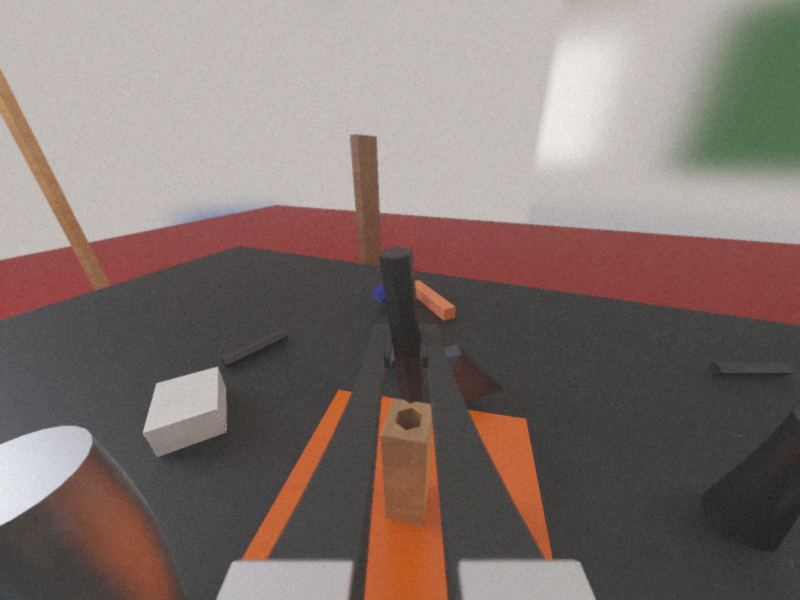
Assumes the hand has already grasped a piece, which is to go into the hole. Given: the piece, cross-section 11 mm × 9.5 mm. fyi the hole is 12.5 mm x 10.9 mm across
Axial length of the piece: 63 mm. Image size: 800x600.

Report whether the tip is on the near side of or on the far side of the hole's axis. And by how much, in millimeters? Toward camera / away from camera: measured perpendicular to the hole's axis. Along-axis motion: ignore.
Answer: Far side, 2.0 mm
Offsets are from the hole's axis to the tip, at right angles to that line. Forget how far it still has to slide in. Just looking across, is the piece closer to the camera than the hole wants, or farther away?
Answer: farther away
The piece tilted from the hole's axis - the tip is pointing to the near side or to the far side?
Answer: Far side
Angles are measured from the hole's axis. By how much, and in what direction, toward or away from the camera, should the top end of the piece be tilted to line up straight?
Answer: 3° away from the camera
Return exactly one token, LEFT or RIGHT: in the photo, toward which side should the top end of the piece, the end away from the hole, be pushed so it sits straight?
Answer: RIGHT
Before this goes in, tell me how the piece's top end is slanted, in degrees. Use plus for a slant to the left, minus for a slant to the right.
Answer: +5°
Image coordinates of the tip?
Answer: (412, 393)
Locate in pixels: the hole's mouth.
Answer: (408, 418)
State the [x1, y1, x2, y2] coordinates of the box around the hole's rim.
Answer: [395, 408, 421, 429]
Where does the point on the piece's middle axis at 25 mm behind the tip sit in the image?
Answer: (407, 346)
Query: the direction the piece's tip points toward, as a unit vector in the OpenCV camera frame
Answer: [0.10, 0.85, 0.51]
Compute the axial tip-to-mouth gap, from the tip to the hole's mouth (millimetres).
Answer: 12.7 mm
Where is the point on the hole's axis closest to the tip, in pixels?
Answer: (408, 396)
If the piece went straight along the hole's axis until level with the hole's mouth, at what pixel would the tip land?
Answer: (412, 414)
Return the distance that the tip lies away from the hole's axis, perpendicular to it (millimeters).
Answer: 2.5 mm
